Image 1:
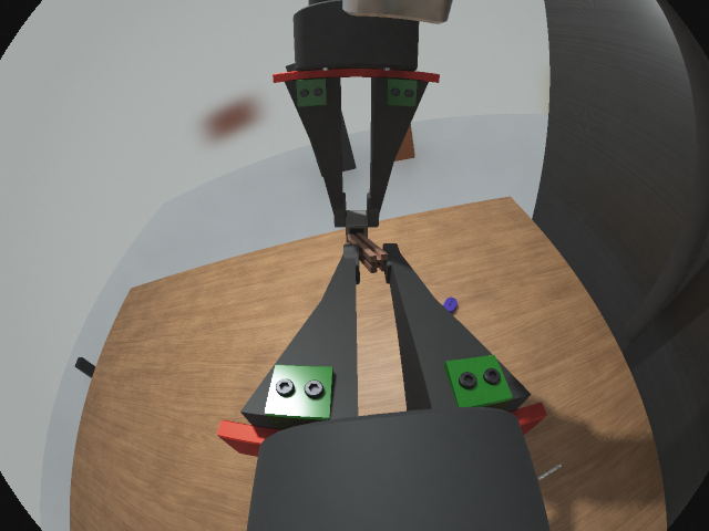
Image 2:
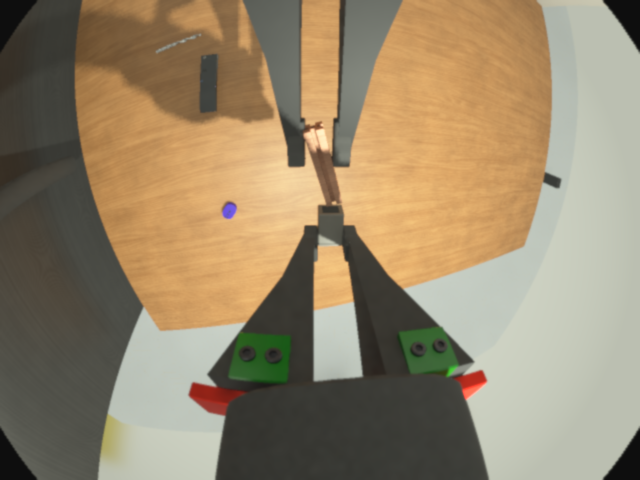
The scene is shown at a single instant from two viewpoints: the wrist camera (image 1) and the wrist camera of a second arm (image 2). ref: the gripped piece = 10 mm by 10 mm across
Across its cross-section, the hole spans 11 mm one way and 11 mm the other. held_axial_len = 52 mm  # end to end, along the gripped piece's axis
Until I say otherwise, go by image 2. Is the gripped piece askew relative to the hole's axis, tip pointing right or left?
Right

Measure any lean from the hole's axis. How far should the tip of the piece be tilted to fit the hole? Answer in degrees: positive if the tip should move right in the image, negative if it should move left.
-13.0°

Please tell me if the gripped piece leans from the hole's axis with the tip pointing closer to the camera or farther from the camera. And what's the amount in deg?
Farther, 22.2°
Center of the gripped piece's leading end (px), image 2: [333, 199]
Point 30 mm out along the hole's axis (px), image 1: [357, 260]
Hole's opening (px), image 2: [330, 209]
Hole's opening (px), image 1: [356, 234]
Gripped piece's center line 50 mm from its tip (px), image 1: [378, 262]
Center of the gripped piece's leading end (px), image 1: [354, 240]
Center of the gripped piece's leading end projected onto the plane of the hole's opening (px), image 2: [333, 209]
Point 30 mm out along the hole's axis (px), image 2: [332, 163]

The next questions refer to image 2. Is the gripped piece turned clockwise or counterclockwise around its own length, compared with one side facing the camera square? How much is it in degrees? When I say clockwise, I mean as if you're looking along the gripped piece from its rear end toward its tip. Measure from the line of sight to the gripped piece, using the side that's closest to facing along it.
Unclear from this view: probably between 29.0° clockwise and 1.0° counterclockwise. I'd look again from closer, or from another side.
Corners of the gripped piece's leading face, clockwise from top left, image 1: [347, 234], [360, 232], [361, 245], [348, 247]

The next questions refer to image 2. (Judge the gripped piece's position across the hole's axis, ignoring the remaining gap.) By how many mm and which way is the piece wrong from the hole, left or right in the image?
1.7 mm right

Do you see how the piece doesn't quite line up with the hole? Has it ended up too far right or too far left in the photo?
It's ended up too far right.
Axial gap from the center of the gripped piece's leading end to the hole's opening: 6.9 mm
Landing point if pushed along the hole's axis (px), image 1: [354, 234]
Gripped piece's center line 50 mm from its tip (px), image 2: [313, 129]
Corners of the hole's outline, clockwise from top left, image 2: [321, 205], [338, 205], [339, 212], [322, 212]
